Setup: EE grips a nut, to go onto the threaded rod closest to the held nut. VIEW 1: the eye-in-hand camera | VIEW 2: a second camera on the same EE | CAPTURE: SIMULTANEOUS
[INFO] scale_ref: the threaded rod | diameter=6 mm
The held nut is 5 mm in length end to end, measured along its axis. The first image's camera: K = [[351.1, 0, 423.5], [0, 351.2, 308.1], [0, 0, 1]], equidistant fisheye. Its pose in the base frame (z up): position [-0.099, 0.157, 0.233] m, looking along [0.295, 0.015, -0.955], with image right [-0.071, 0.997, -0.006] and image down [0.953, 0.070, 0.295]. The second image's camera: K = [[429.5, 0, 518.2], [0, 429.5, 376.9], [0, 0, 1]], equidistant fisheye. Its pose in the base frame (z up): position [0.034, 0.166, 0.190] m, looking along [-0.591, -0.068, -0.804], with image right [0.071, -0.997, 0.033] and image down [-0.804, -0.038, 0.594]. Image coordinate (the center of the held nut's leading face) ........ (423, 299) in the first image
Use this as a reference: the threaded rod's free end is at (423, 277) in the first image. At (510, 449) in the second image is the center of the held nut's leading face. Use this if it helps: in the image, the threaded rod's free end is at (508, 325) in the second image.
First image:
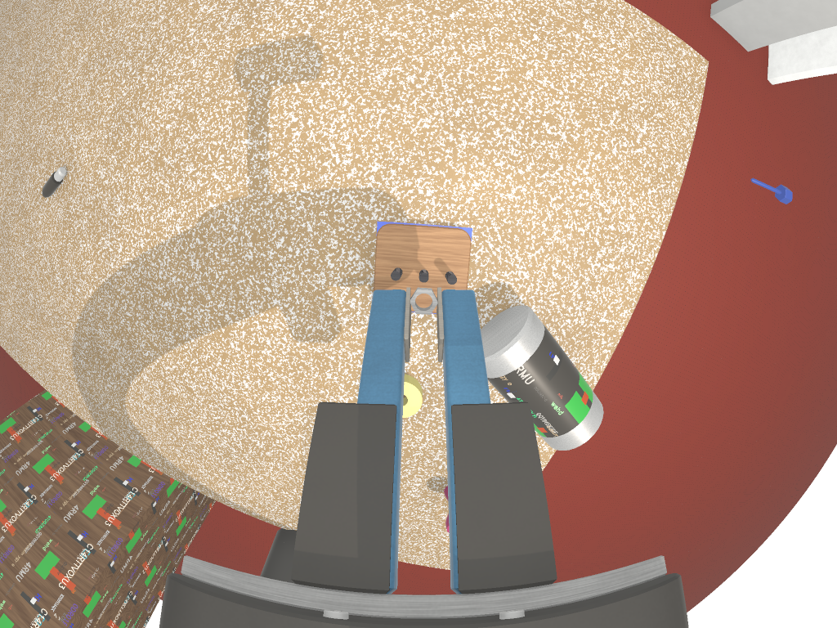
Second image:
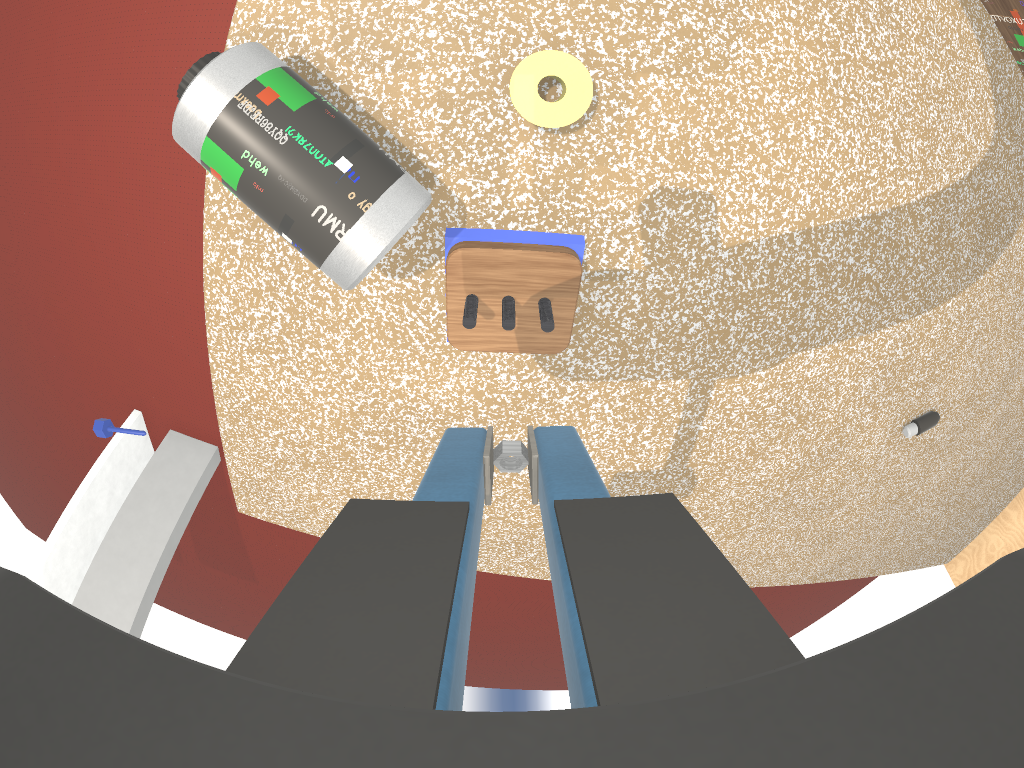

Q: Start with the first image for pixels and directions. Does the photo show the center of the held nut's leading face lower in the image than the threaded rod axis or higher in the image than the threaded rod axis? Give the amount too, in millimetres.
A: 0.1 mm lower
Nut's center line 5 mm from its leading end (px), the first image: (423, 302)
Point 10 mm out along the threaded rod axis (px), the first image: (423, 280)
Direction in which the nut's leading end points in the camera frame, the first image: [0.00, -0.21, 0.98]
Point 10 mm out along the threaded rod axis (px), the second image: (508, 339)
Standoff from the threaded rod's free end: 66.9 mm
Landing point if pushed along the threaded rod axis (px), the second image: (508, 325)
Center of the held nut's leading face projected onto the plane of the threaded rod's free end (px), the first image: (423, 278)
